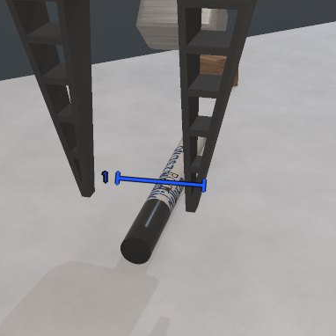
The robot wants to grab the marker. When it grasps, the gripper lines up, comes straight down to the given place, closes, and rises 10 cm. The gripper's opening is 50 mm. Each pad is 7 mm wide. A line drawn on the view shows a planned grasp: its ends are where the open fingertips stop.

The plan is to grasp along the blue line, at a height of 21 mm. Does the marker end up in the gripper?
No.
